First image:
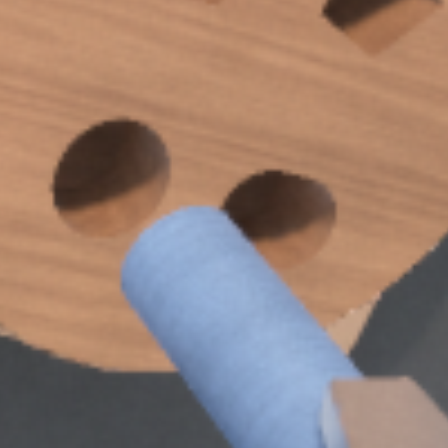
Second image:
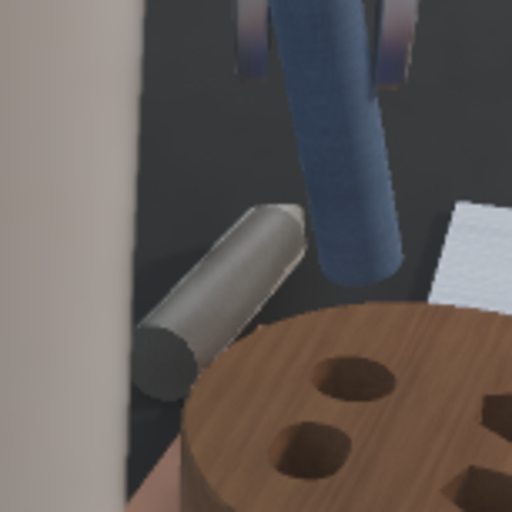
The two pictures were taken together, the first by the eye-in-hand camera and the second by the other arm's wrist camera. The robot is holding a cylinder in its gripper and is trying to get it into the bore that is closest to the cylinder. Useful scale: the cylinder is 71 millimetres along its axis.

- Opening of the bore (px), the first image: [111, 180]
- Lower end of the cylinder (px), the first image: [177, 259]
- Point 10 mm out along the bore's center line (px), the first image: [140, 213]
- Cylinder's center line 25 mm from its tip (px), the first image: [298, 414]
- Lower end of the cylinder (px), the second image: [361, 260]
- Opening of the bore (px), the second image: [352, 378]
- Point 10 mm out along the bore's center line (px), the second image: [356, 327]
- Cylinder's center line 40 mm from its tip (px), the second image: [323, 48]
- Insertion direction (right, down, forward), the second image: [-0.03, 0.90, 0.44]
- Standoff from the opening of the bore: 22.4 mm
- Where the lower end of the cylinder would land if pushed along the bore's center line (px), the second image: [351, 377]
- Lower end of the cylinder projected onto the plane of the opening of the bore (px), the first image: [110, 181]
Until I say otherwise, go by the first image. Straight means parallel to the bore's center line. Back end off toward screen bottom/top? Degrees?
Toward screen bottom, 12.5°
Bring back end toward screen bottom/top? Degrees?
Toward screen top, 12.5°
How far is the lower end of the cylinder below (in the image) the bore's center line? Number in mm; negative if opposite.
+0.2
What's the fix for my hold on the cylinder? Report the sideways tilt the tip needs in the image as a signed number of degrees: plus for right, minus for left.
8.5°
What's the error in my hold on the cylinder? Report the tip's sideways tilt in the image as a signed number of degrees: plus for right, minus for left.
-8.5°
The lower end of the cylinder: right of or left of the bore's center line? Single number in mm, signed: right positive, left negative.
-0.2
